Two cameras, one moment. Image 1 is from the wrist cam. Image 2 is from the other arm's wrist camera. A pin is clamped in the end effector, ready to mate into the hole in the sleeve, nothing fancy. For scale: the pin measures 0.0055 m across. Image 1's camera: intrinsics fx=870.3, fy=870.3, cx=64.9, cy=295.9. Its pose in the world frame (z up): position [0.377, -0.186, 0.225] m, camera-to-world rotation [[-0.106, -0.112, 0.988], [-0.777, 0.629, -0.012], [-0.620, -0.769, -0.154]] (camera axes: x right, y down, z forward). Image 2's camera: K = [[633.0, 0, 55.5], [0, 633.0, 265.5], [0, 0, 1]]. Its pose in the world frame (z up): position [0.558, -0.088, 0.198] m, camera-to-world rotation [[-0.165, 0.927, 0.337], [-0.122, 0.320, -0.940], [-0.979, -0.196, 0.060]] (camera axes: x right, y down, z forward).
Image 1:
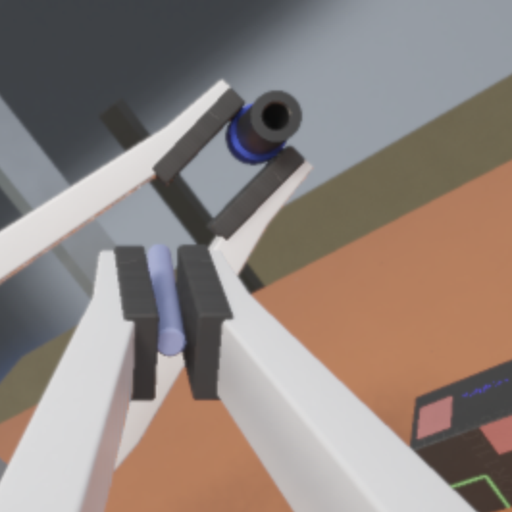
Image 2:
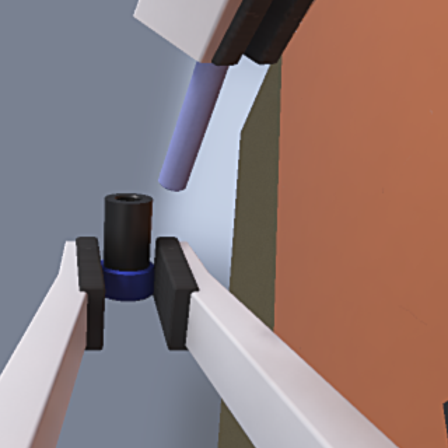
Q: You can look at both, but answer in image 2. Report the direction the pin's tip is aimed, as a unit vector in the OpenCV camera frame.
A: [-0.19, 0.79, 0.58]
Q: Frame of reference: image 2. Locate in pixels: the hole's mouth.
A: (128, 198)
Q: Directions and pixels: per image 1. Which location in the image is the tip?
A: (159, 254)
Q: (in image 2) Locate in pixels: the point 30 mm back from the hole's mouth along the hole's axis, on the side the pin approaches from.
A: (133, 83)
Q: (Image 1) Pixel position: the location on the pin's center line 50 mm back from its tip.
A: (168, 330)
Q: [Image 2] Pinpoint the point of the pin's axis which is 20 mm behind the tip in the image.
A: (204, 87)
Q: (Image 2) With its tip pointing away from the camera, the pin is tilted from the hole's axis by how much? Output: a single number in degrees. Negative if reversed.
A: 16
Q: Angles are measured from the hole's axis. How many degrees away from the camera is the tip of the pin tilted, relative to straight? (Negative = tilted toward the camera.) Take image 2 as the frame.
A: 16°
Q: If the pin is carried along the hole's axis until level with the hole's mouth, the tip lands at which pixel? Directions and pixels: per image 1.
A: (153, 258)
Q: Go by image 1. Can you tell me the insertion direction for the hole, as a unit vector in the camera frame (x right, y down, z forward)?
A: [0.00, 0.02, 1.00]
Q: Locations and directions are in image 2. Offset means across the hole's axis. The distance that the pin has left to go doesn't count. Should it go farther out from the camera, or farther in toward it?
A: Farther out from the camera, 47.0 mm.
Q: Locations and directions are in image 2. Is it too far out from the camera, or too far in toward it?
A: Too far in toward the camera, 47.0 mm.
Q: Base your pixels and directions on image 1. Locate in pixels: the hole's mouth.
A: (276, 115)
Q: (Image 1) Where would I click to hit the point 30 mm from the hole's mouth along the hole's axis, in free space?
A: (309, 85)
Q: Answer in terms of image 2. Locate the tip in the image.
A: (171, 185)
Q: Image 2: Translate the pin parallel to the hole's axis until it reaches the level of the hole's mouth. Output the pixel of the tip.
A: (167, 250)
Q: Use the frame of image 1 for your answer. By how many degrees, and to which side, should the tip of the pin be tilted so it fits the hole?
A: 4° to the left
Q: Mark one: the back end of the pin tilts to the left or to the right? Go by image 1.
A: left
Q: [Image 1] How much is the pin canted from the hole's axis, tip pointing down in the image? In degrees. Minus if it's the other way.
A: -20
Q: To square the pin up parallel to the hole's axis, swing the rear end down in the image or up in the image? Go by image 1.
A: Up
